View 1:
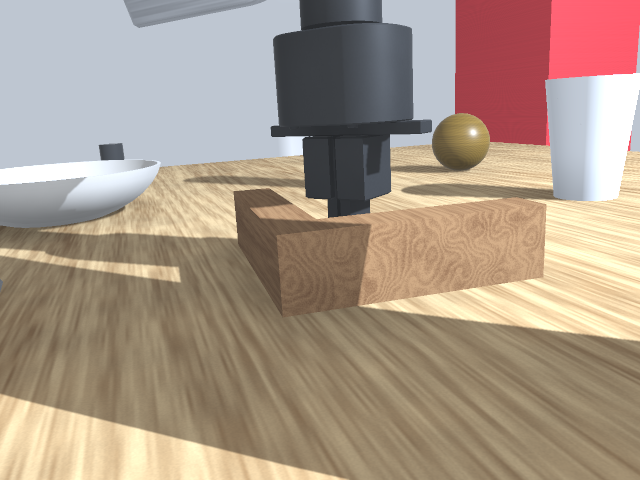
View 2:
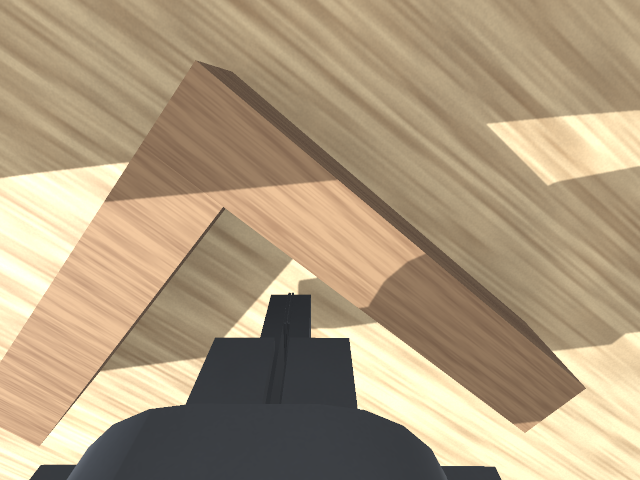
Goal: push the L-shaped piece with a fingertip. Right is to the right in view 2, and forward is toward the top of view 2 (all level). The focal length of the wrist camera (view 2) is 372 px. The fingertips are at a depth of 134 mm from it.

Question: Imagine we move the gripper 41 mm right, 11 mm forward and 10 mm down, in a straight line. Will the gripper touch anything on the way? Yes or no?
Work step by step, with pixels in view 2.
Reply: Path of the gripper's tip: (291, 317) to (402, 278)
Height above the table: 6 mm to -4 mm
After 10 mm, a finger hits the L-shaped piece at (381, 324).
Answer: Yes

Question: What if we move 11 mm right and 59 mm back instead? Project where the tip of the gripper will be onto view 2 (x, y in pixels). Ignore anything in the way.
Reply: (321, 440)

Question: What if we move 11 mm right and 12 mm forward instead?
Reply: (322, 288)

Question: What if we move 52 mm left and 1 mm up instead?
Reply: (147, 318)

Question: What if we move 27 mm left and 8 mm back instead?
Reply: (217, 335)
